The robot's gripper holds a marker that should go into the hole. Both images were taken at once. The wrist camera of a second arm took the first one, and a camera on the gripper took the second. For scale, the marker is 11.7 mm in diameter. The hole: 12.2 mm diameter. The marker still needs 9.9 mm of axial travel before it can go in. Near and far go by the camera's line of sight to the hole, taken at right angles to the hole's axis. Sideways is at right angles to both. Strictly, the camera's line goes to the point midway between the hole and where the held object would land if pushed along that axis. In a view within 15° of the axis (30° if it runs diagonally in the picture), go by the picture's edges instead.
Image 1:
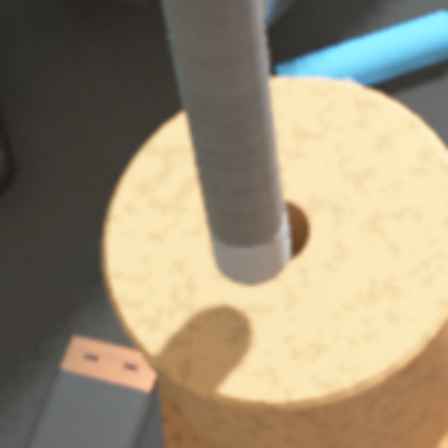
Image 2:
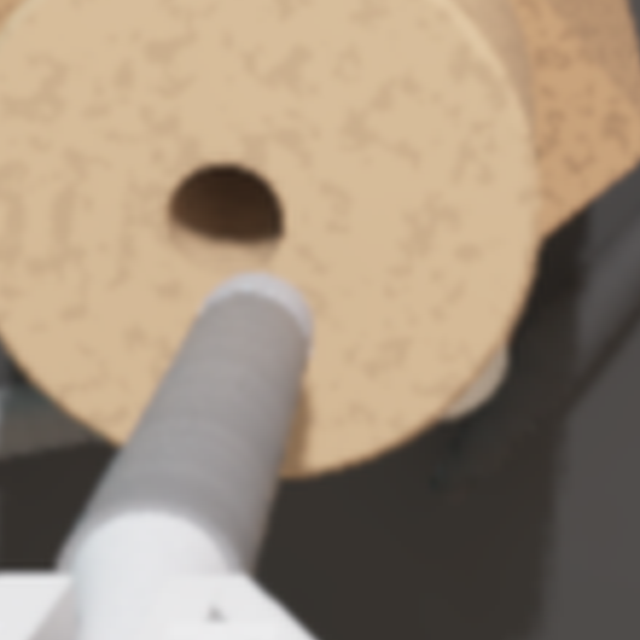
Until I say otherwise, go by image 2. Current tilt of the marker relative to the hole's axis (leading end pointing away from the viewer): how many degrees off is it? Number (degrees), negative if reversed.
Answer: +9.2
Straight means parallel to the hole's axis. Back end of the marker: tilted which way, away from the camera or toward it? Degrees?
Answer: Toward the camera, 9.2°
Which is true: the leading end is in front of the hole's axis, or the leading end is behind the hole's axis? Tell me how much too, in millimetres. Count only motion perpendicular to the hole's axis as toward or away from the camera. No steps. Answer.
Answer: behind, 6.7 mm
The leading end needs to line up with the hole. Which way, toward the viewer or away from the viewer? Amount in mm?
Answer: toward, 6.7 mm
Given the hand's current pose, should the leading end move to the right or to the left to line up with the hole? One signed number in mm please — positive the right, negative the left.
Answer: -6.3
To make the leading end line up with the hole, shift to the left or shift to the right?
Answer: left
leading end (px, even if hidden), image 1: [252, 257]
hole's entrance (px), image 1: [273, 232]
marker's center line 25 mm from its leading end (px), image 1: [237, 161]
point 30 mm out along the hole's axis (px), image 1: [235, 139]
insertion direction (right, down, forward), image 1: [0.00, 0.34, 0.94]
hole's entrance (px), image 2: [225, 220]
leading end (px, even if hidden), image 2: [256, 330]
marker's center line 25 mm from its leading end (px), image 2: [236, 380]
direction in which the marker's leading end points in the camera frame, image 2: [-0.03, -0.25, 0.97]
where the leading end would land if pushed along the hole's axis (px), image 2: [265, 298]
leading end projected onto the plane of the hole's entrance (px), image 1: [264, 283]
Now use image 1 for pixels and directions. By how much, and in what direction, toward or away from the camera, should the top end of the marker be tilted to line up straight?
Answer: 4.3° toward the camera
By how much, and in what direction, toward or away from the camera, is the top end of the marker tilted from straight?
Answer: 4.3° away from the camera
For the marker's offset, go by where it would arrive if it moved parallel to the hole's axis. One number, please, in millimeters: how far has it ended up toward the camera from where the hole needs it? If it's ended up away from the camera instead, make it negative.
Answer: +8.0 mm
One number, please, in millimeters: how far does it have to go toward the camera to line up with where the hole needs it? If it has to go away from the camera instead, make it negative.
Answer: -8.0 mm
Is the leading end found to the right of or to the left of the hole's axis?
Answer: left
